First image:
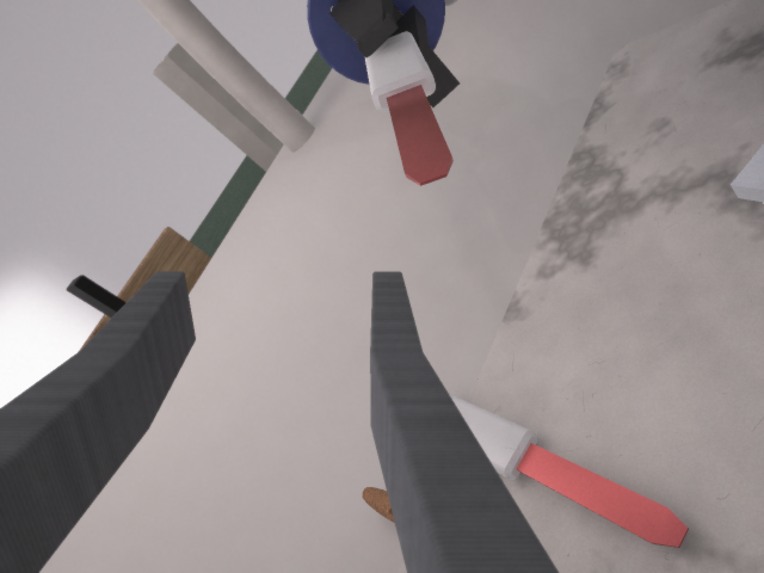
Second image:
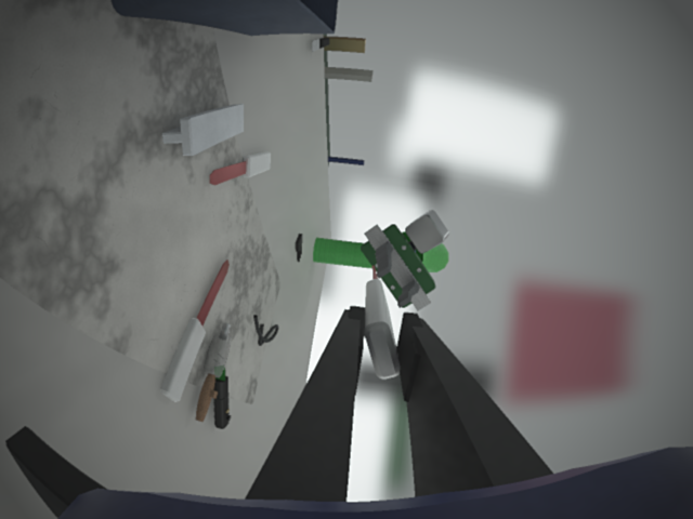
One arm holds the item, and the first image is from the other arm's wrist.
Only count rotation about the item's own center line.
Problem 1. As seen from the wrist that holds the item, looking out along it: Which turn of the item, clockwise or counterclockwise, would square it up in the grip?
Clockwise
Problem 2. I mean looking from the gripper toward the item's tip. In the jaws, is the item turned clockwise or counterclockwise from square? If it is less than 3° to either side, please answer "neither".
Counterclockwise
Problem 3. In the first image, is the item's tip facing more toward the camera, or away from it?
Toward
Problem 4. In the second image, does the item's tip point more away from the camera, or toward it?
Away
